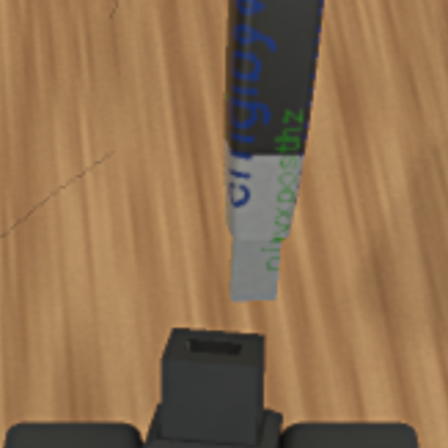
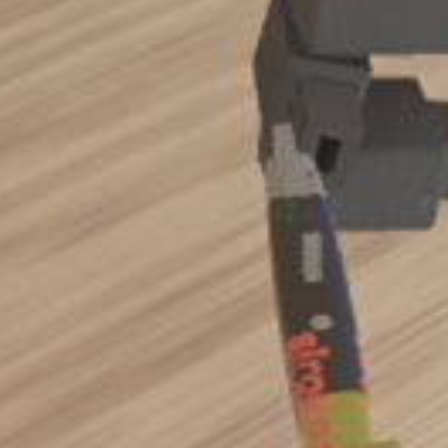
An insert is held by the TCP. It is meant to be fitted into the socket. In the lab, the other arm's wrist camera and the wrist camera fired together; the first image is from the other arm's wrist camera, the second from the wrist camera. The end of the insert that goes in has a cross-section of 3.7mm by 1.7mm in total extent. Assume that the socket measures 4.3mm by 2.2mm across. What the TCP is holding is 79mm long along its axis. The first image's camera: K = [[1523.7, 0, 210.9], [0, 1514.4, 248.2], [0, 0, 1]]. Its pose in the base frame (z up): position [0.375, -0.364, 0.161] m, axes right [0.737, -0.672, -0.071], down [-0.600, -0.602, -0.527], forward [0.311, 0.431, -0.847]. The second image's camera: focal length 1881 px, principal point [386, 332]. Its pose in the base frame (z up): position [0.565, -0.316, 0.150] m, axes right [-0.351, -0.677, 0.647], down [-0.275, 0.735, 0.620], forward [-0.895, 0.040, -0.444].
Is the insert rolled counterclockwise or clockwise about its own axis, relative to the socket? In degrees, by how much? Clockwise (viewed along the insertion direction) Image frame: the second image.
Counterclockwise, 17°

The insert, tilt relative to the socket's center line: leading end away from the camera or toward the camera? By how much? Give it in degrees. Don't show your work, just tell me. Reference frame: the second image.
Away, 2°

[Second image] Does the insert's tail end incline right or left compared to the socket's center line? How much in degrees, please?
Right, 1°

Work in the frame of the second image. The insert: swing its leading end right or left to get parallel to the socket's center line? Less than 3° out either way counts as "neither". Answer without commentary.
neither

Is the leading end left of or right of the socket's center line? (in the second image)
Left

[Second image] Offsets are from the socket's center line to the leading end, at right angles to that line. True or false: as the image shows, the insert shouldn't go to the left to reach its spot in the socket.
True

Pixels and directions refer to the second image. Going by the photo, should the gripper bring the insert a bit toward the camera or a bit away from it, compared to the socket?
A bit away from the camera, 4.2 mm.

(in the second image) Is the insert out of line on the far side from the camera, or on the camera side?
On the camera side, 4.2 mm.
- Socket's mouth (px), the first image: [214, 346]
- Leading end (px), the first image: [252, 296]
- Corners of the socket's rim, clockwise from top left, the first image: [189, 338], [242, 342], [239, 355], [185, 350]
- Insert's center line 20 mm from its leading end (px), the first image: [270, 62]
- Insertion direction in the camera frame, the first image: [-0.02, 0.91, 0.41]
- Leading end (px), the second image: [282, 140]
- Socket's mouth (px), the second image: [326, 155]
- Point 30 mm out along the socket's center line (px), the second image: [365, 362]
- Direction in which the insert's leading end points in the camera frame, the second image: [-0.14, -0.63, 0.77]
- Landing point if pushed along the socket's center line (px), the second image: [280, 127]
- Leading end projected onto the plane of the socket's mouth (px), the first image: [251, 319]
